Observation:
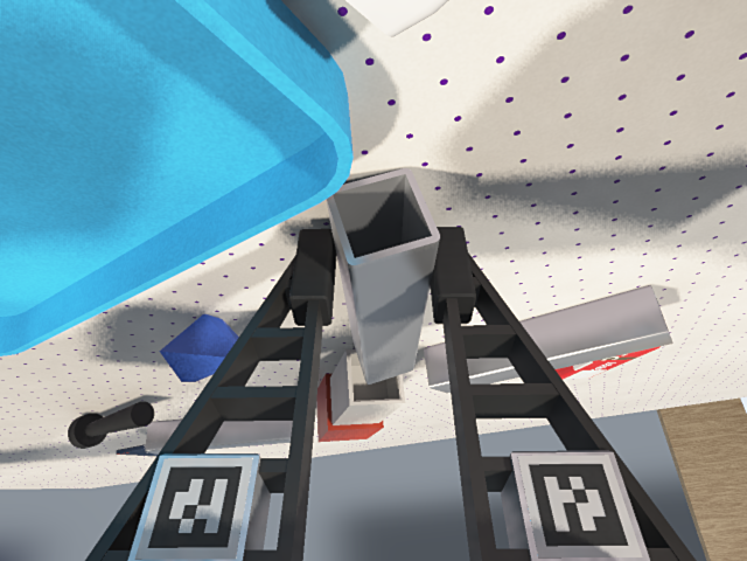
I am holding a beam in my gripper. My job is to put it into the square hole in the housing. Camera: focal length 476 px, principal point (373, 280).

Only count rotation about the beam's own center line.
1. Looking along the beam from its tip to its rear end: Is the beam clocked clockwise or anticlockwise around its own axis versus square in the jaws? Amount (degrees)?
17 degrees clockwise

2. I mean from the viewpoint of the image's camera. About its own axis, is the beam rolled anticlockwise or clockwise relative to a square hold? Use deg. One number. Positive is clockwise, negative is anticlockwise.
-17

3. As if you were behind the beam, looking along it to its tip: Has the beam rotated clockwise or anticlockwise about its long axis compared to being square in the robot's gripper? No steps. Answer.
Anticlockwise

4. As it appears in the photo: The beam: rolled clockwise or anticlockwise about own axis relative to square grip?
Anticlockwise

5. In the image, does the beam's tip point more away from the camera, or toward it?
Away
